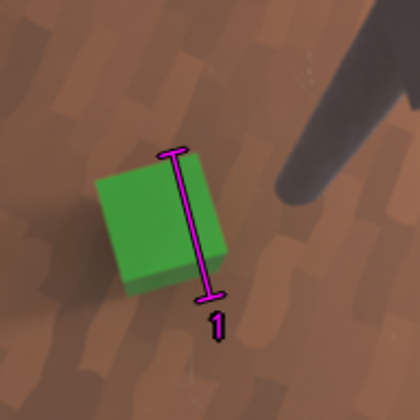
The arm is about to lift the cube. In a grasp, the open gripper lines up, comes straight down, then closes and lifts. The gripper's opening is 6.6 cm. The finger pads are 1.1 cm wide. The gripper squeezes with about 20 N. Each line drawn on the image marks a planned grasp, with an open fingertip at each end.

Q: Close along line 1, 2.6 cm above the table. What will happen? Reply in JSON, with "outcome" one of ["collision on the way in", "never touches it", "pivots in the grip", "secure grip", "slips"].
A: {"outcome": "secure grip"}
